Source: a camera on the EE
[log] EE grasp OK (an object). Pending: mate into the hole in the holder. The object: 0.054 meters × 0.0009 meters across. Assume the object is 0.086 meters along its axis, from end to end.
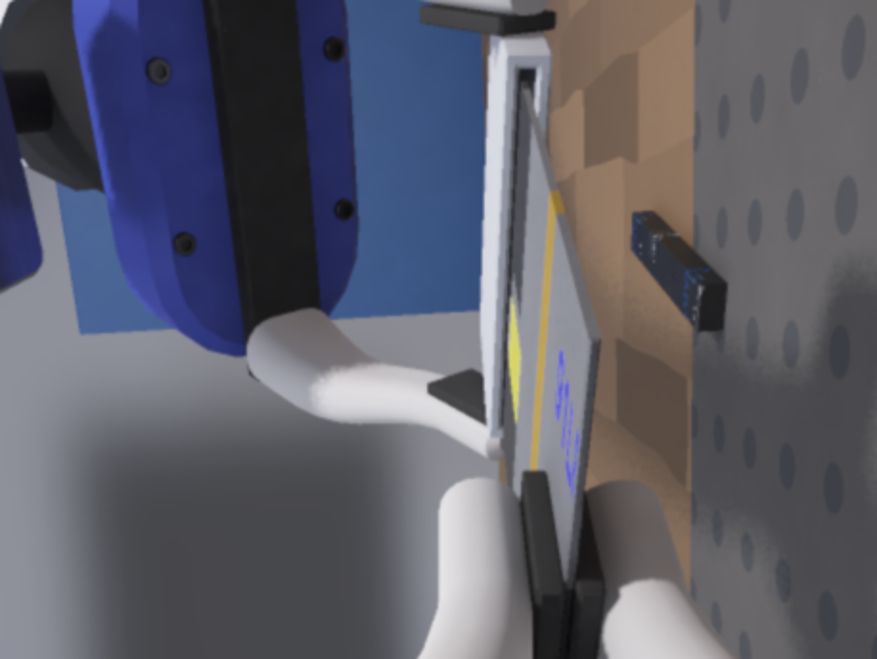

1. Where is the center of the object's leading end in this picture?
(513, 274)
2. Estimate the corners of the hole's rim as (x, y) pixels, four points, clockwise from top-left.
(518, 69), (536, 69), (515, 427), (500, 427)
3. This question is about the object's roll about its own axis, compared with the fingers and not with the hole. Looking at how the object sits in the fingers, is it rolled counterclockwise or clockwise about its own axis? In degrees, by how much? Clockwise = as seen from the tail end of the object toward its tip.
0°
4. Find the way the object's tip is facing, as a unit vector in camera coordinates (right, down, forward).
[0.00, -0.60, 0.80]
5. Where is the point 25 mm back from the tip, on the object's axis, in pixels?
(523, 341)
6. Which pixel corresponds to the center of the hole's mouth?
(517, 266)
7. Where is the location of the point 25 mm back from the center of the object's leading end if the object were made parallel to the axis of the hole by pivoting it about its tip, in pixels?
(523, 341)
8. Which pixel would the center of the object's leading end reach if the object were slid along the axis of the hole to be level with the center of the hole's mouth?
(512, 268)
